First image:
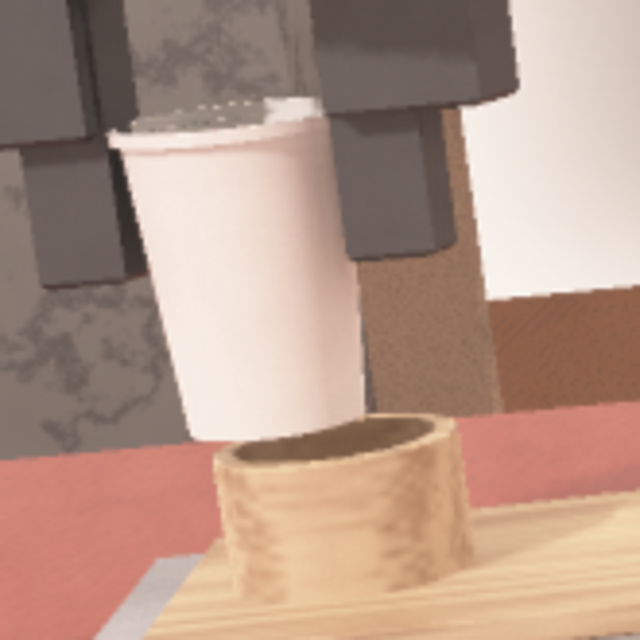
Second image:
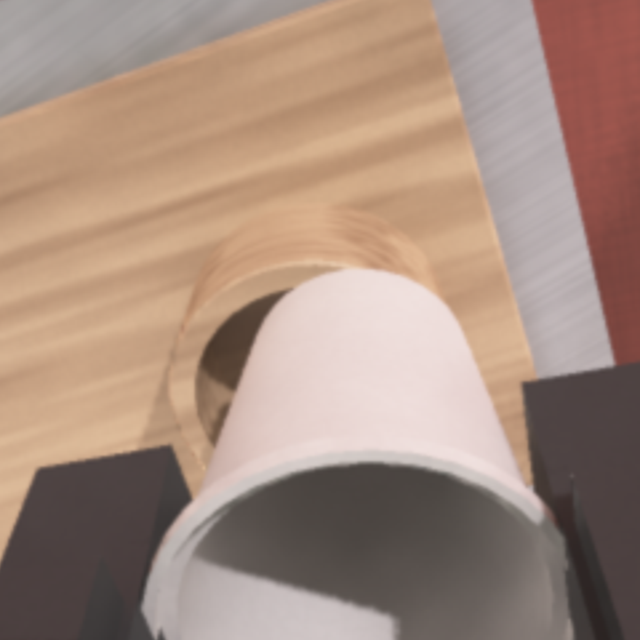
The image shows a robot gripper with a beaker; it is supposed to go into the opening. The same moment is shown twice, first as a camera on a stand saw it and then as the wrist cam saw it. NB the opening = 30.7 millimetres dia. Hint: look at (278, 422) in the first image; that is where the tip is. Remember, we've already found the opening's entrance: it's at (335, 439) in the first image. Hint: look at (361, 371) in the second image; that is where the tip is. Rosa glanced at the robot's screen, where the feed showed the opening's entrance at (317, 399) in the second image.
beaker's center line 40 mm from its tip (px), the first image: (238, 157)
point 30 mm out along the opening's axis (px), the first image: (305, 243)
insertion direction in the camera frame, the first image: [0.10, 0.97, 0.24]
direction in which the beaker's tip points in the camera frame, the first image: [0.10, 0.97, 0.24]
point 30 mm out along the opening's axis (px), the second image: (310, 544)
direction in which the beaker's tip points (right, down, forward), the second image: [-0.07, -0.55, 0.83]
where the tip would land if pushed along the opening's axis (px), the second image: (361, 354)
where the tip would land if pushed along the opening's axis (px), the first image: (282, 450)

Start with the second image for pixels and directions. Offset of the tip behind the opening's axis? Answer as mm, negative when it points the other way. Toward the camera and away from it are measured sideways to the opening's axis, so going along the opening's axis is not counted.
-6.4

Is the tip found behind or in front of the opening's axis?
in front

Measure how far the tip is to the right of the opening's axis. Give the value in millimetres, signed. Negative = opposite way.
+5.4

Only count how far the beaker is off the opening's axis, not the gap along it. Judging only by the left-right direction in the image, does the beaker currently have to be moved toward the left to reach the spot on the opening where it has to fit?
Yes
